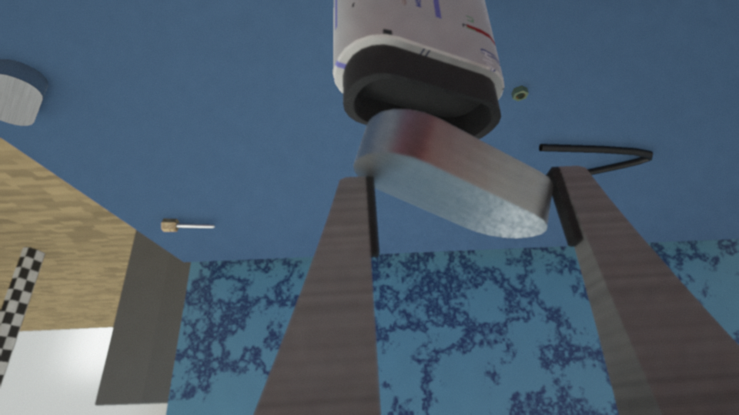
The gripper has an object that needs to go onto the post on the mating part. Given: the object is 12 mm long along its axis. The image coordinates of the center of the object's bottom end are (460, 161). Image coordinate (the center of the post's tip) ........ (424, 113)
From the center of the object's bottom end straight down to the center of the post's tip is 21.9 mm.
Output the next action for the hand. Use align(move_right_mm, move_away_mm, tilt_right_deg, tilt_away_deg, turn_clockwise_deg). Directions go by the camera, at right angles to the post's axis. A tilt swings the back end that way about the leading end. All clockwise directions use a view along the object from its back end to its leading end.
align(-8.3, 4.1, 19, -3, -2)

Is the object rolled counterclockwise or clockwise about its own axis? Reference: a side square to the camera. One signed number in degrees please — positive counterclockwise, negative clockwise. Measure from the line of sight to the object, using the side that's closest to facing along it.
-29.9

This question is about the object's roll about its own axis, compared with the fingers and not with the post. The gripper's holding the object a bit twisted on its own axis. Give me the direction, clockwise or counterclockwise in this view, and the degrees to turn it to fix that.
Counterclockwise, 23.2°

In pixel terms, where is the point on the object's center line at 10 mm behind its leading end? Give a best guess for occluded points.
(452, 193)

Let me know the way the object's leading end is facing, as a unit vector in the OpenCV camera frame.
[0.28, -0.91, 0.30]

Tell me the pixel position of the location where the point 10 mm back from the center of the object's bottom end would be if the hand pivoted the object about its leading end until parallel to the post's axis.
(464, 193)

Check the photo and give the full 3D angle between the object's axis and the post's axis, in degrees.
19.5
